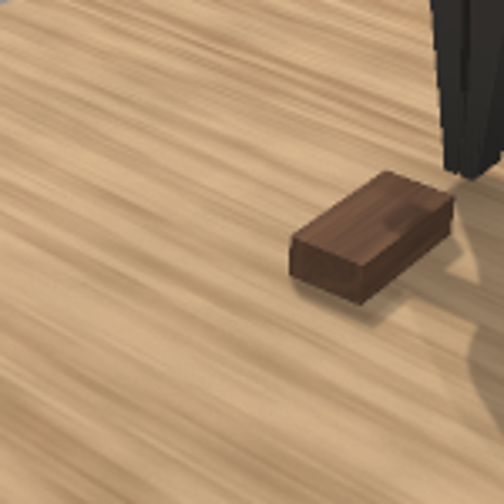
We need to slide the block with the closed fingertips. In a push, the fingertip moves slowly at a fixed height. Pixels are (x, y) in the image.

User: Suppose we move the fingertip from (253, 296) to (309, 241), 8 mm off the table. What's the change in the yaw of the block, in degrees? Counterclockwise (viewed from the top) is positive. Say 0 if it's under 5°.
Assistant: -10
